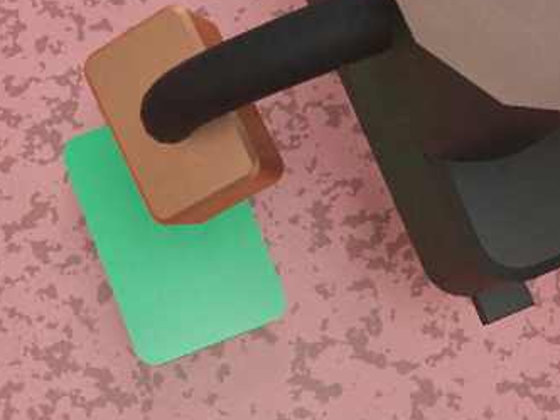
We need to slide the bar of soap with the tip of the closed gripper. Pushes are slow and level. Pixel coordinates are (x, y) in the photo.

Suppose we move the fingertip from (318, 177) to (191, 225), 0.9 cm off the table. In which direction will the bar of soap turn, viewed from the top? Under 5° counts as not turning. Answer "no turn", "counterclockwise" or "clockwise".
no turn
